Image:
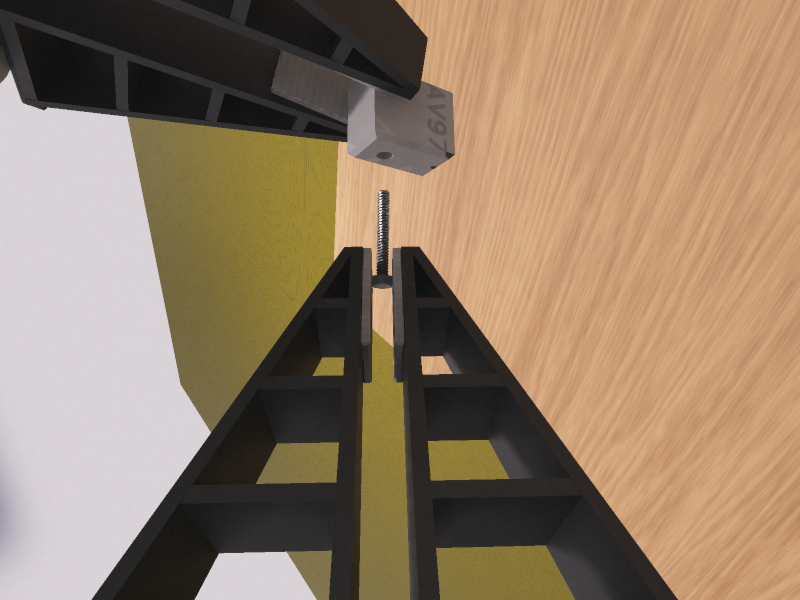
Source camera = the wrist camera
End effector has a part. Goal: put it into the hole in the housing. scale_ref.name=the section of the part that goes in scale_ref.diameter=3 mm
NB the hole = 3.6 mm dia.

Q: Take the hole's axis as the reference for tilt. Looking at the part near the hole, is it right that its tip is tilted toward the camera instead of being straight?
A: No

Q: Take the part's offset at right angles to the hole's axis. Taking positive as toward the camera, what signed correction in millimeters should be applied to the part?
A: +5.8 mm
